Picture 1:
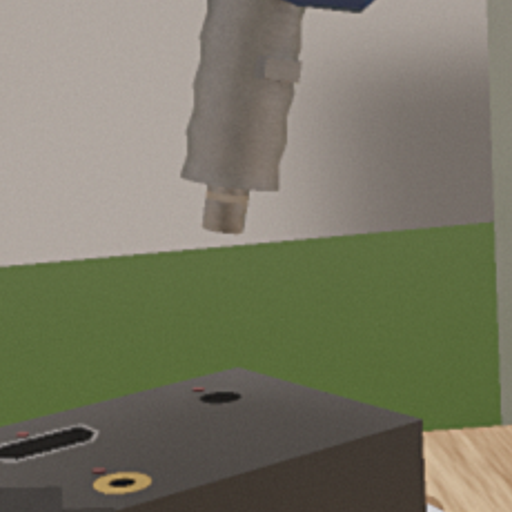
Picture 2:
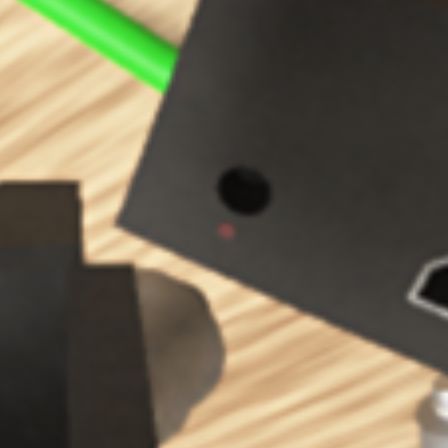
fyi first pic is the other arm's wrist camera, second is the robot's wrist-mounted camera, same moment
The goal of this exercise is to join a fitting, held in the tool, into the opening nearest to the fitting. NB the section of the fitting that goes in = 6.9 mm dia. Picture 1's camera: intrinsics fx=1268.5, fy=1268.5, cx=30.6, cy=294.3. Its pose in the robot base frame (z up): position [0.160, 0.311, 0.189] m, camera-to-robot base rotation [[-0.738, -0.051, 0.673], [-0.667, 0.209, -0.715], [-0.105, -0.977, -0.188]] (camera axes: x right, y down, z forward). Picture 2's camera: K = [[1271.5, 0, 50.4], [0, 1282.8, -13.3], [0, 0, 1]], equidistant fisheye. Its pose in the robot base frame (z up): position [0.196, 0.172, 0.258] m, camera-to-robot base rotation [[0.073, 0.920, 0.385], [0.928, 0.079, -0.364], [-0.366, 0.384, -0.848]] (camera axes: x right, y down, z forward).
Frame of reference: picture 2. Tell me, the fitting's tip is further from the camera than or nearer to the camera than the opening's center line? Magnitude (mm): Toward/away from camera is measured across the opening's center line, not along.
3.4 mm nearer
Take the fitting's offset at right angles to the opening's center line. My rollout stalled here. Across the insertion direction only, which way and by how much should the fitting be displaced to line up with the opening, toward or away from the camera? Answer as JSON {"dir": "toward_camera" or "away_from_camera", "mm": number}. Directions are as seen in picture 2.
{"dir": "away_from_camera", "mm": 3.4}
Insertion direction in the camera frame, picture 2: [0.37, -0.38, 0.85]
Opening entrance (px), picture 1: [220, 397]
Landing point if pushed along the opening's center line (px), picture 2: [249, 168]
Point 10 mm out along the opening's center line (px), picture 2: [223, 236]
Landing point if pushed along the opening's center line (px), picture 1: [235, 400]
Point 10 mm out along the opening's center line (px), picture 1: [215, 340]
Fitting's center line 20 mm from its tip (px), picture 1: [240, 107]
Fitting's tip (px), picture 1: [222, 230]
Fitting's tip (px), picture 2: [182, 308]
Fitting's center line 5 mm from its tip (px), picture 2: [162, 329]
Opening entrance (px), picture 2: [244, 191]
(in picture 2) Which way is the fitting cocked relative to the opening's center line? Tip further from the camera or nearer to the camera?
Further
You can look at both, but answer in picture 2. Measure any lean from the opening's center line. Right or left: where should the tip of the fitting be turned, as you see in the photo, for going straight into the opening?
left
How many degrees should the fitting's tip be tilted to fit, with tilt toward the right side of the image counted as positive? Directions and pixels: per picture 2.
-11°
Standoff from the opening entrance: 28.8 mm
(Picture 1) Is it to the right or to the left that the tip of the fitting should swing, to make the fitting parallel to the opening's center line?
Right
